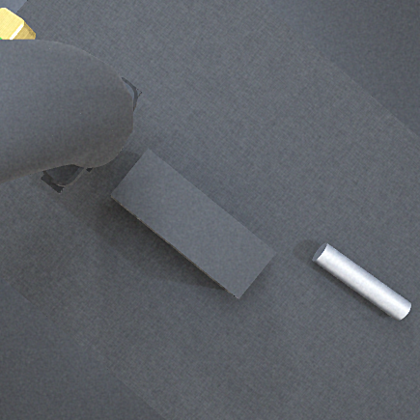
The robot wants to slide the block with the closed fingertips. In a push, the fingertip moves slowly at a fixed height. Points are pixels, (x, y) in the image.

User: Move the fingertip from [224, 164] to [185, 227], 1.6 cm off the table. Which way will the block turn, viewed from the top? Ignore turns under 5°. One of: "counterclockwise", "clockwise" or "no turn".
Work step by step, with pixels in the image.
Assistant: In the image, it goes mostly down.
The center of mass is at [189, 223].
The push's line passes through the center of mass.
Pushing down, through the center of mass, slides it with almost no turn.
Answer: no turn
